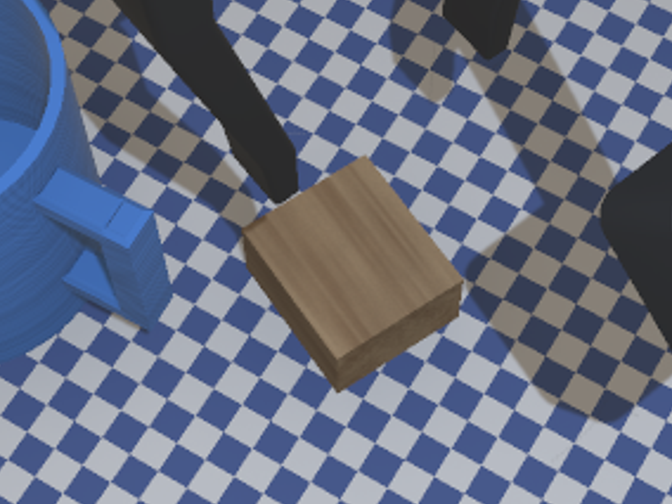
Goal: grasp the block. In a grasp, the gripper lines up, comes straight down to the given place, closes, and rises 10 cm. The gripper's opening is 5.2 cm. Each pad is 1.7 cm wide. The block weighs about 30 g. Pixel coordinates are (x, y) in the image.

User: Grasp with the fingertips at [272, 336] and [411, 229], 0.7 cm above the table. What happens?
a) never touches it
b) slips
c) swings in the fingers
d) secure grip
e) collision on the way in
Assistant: d
